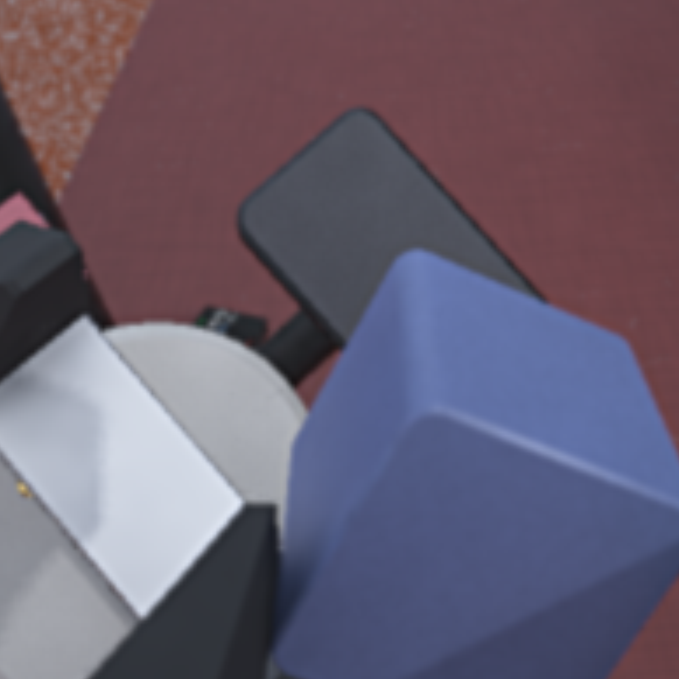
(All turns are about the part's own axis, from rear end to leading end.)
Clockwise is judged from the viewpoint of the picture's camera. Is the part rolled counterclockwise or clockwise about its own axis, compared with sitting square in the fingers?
clockwise
